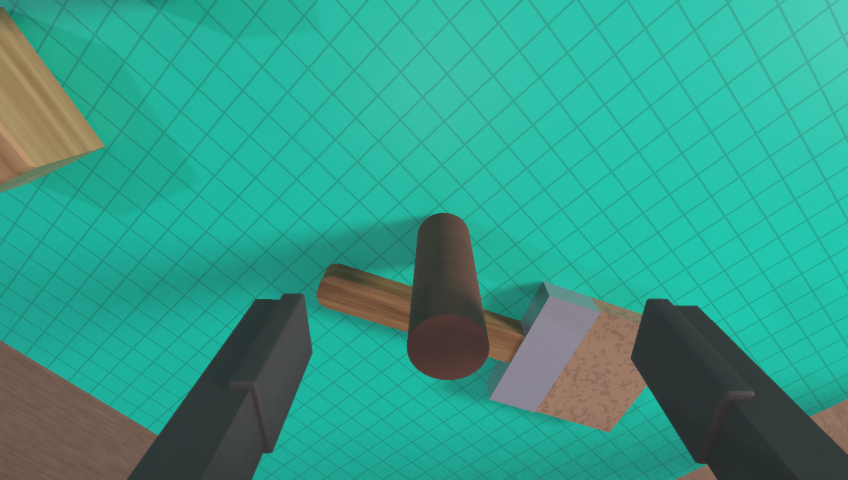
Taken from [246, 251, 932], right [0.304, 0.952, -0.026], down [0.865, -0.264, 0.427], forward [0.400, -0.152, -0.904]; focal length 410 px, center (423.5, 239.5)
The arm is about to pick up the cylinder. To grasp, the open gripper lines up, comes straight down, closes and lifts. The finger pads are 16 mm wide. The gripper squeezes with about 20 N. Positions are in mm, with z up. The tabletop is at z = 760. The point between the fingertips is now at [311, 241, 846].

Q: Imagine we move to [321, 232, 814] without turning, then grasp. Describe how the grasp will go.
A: It's held firmly, and lifts cleanly.
